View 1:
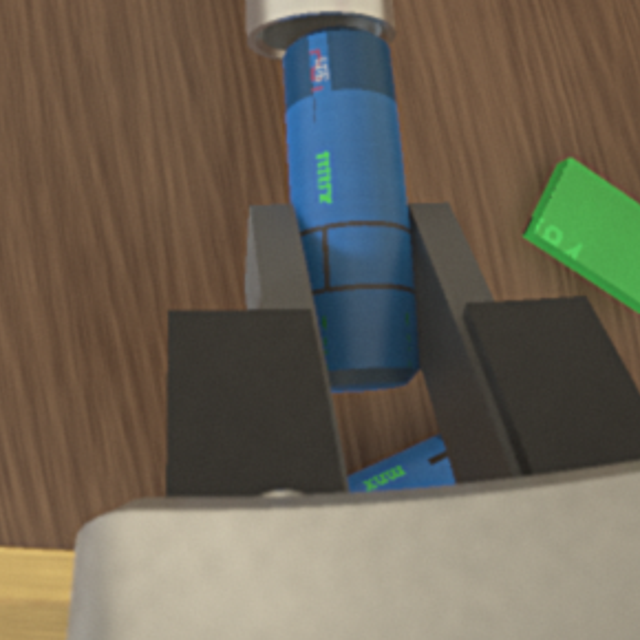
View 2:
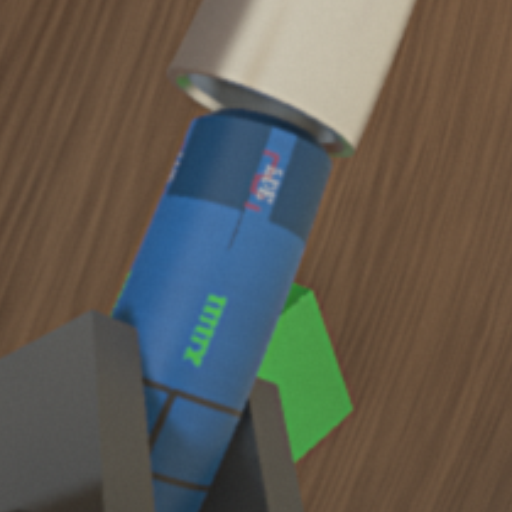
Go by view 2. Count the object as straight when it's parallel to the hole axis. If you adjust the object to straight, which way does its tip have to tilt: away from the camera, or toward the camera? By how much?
Toward the camera, 6.9 degrees

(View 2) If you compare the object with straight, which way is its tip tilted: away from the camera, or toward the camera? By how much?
Away from the camera, 6.9 degrees

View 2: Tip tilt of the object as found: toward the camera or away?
As found, the tip is tilted 6.9° away from the camera.

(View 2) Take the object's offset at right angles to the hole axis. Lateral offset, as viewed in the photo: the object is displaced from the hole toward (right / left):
Right

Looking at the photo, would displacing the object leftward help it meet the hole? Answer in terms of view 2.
Yes

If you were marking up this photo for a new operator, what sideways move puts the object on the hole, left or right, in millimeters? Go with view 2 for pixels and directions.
Left, 2 mm

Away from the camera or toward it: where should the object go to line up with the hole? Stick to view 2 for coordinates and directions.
Toward it

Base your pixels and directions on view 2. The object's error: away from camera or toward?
Away from the camera.

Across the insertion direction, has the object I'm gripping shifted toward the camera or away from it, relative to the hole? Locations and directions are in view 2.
It has shifted away from the camera.

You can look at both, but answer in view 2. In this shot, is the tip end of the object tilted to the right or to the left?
It's tilted to the left.

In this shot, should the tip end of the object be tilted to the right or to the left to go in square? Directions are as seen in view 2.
It should be tilted to the right.
